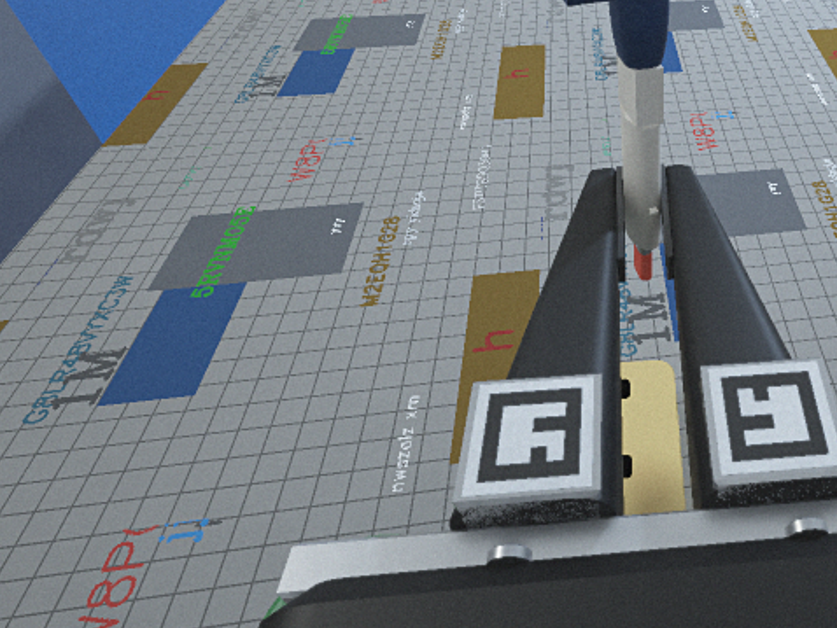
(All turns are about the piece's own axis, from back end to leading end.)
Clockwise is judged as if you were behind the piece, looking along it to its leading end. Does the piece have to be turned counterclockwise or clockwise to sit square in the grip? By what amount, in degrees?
clockwise, 18°
